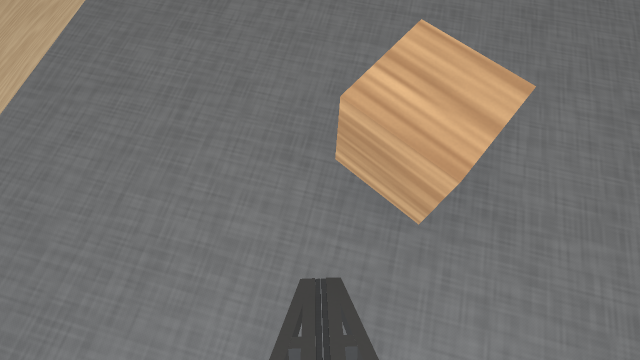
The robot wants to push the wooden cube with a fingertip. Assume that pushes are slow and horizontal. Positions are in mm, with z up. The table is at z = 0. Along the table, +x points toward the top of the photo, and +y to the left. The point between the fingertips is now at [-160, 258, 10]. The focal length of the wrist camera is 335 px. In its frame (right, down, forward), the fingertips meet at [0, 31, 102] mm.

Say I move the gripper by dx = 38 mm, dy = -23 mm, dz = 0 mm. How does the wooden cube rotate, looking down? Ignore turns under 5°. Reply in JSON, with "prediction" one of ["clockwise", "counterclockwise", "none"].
{"prediction": "none"}
